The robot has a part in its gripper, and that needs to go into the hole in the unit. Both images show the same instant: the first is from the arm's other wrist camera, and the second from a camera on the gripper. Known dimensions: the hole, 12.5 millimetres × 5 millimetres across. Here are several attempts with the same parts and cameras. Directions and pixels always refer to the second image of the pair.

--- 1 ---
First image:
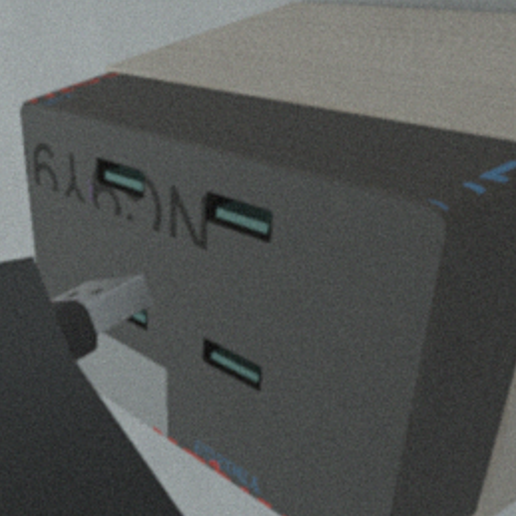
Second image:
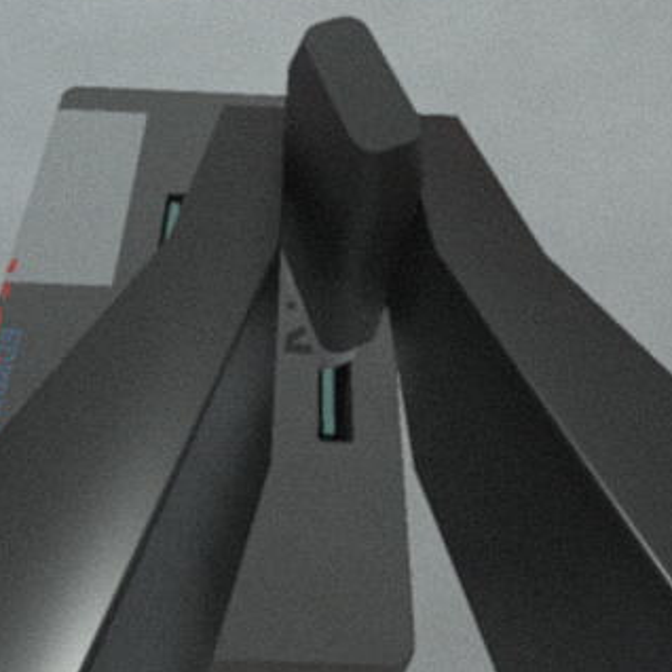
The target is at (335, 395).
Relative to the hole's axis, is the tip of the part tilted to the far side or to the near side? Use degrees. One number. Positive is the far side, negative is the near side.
6
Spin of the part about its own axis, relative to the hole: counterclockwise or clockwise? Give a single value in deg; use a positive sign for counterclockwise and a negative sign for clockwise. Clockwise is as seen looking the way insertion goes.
23
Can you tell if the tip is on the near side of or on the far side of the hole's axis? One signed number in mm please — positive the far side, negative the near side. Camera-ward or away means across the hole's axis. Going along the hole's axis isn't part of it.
-1
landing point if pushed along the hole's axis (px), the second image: (310, 396)
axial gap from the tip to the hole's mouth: 22 mm

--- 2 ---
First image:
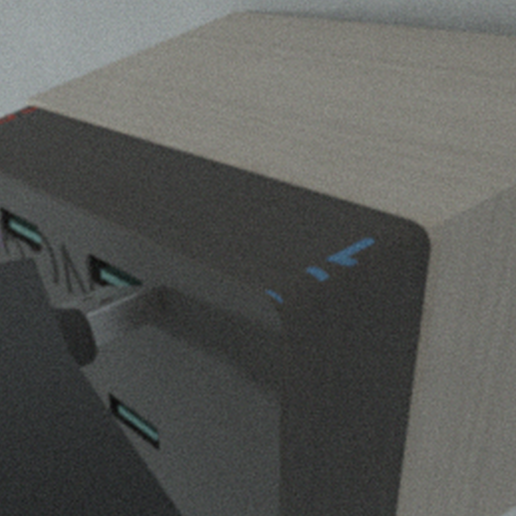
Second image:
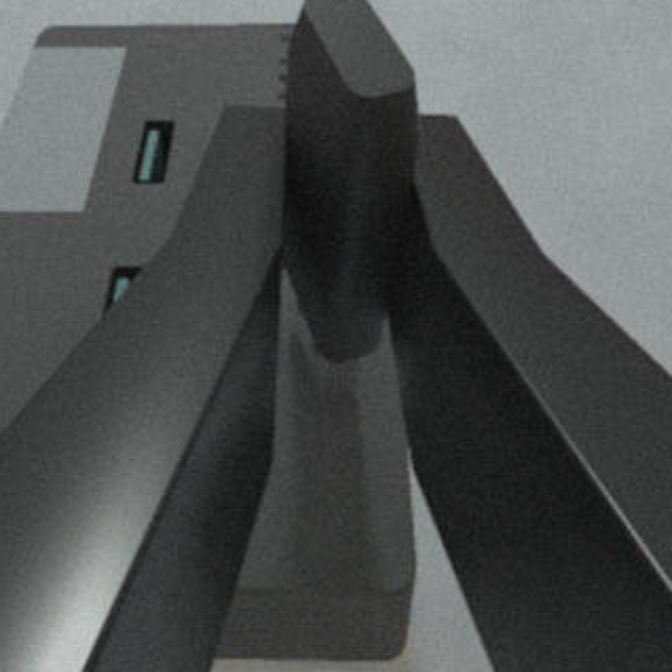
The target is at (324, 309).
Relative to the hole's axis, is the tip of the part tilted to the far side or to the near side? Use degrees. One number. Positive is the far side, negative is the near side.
1
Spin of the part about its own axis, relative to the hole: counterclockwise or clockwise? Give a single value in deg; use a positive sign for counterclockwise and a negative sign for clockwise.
22
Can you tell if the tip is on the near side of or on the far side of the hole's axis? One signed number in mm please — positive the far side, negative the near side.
-5
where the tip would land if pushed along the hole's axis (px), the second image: (321, 350)
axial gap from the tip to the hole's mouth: 1 mm

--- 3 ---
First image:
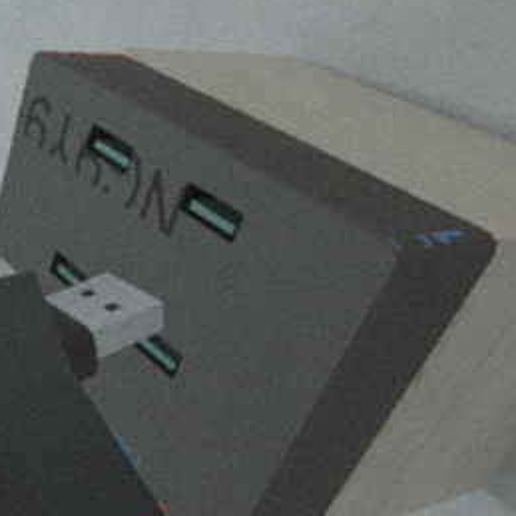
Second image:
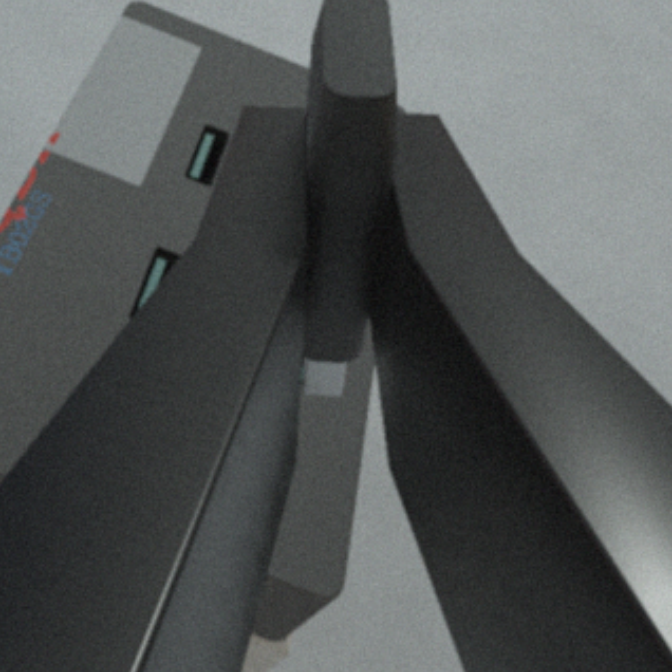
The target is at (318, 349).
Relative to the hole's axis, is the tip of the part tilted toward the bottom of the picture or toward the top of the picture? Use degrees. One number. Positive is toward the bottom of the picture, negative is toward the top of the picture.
2
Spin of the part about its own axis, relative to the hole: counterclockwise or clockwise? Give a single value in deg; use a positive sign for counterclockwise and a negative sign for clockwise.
11
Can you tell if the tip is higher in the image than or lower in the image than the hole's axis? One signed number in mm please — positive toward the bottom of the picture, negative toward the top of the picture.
12
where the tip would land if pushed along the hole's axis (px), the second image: (264, 423)
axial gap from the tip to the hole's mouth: 24 mm

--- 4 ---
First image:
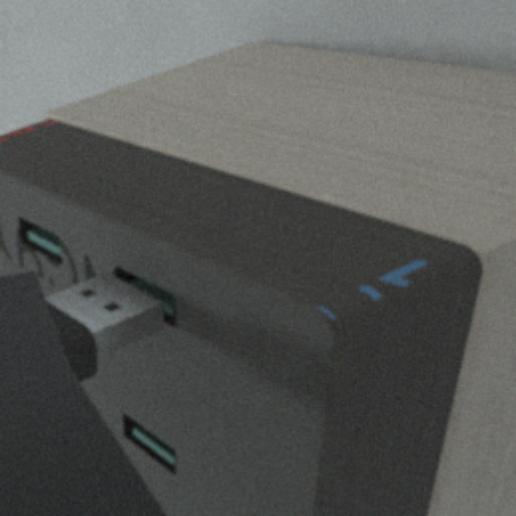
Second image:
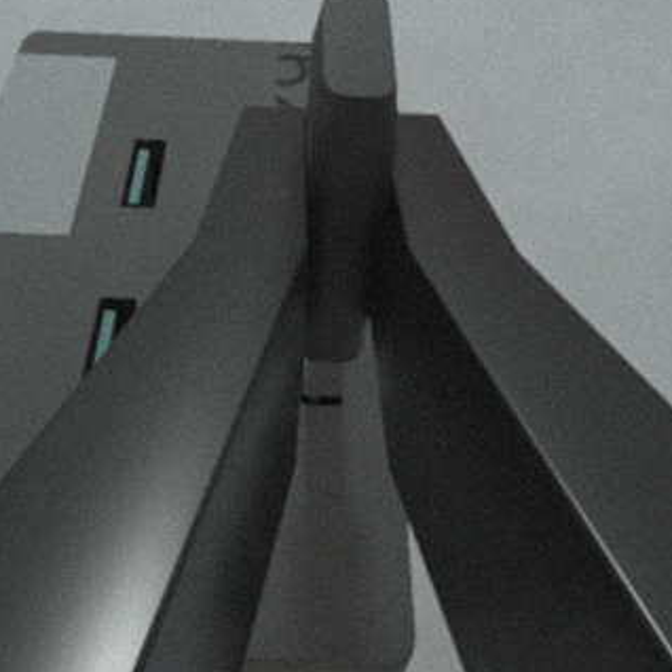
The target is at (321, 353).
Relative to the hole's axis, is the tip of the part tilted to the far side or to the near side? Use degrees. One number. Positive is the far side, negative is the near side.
0
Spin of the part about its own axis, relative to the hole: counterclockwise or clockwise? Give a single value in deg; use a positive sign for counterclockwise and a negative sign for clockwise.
0
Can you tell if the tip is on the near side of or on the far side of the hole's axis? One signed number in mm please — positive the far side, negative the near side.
0
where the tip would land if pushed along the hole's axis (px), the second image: (321, 353)
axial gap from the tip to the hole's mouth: 2 mm
